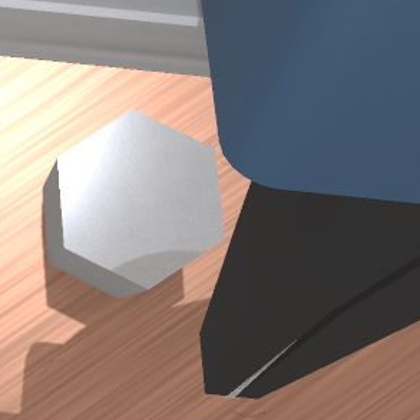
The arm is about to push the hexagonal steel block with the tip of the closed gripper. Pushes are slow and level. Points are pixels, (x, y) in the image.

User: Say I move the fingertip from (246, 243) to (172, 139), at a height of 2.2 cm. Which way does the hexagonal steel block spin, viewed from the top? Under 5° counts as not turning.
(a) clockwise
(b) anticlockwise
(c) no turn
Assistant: b
